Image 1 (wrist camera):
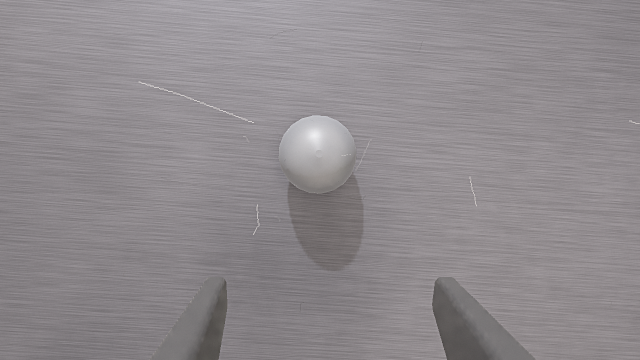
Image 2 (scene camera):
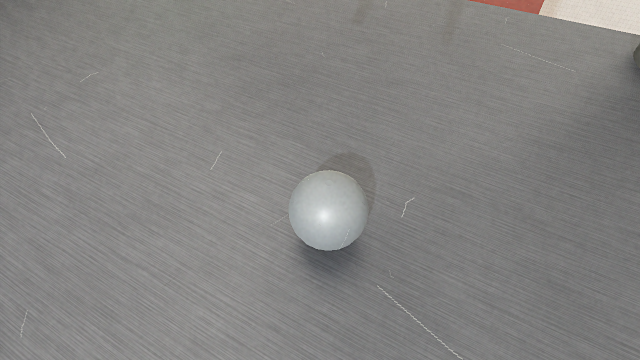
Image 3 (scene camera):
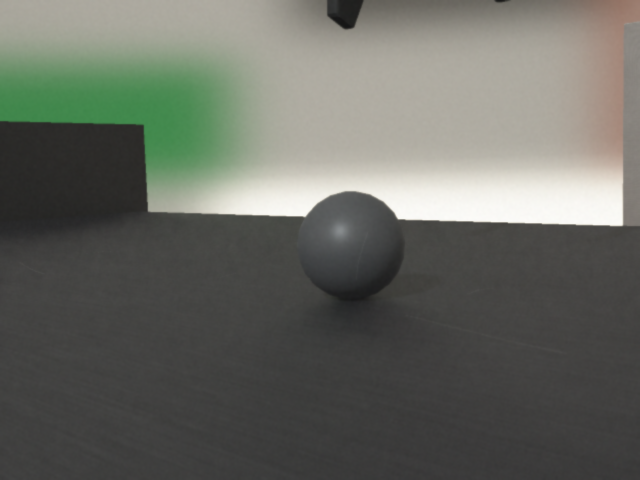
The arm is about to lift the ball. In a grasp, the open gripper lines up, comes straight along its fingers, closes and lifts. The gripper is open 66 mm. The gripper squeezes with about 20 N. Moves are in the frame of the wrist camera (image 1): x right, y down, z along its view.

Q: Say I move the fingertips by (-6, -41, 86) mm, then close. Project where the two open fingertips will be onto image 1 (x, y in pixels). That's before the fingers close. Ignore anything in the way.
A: (248, 169) and (382, 170)

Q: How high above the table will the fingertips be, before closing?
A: 20 mm

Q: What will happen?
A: It's held firmly, and lifts cleanly.

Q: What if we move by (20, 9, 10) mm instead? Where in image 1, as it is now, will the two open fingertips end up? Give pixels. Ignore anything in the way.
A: (292, 314) and (485, 313)

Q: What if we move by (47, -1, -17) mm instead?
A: (380, 302) and (608, 302)
